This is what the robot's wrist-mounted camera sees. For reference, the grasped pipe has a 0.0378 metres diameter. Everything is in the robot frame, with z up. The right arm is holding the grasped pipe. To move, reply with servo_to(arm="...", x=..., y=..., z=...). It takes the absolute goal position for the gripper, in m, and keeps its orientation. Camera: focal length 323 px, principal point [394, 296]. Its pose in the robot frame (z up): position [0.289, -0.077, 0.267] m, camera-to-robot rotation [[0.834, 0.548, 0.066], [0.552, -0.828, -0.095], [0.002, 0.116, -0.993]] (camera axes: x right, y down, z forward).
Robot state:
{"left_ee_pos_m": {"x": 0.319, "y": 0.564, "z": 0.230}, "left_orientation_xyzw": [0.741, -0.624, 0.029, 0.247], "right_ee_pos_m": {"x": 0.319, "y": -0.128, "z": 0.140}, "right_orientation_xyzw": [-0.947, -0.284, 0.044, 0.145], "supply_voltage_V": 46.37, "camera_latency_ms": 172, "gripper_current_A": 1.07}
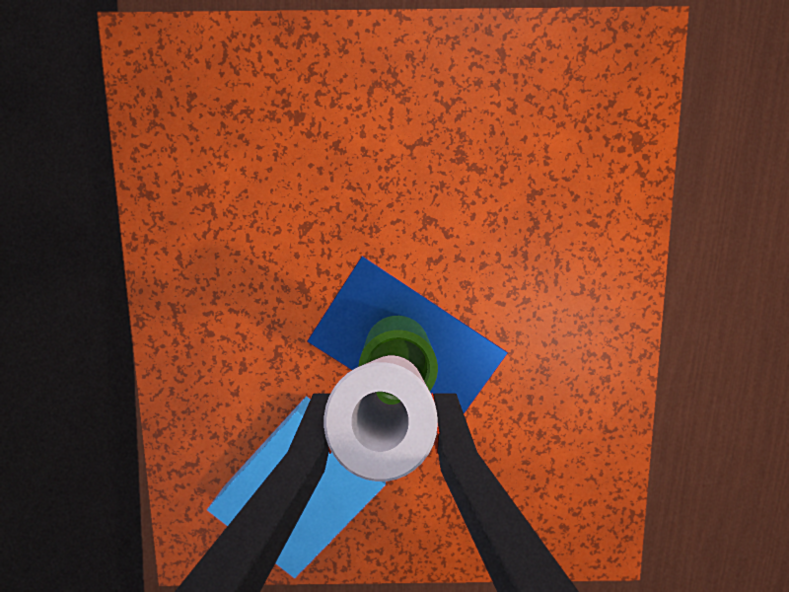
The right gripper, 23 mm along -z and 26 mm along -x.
servo_to(arm="right", x=0.293, y=-0.128, z=0.117)

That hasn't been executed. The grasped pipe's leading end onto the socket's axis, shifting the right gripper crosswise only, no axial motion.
servo_to(arm="right", x=0.321, y=-0.124, z=0.140)
